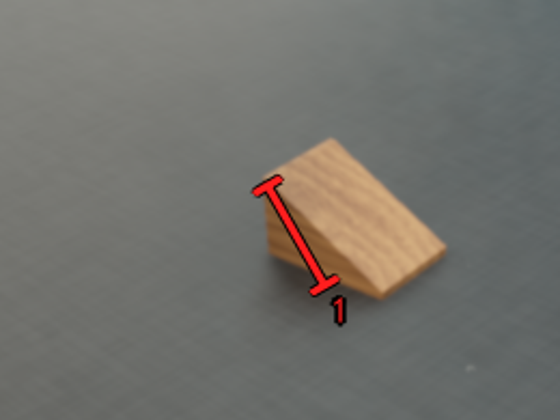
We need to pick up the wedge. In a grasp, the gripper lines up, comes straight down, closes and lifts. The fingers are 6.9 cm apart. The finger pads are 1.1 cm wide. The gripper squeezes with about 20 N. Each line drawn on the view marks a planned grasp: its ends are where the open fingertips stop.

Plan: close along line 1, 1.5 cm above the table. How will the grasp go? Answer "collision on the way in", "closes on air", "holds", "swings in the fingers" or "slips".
slips
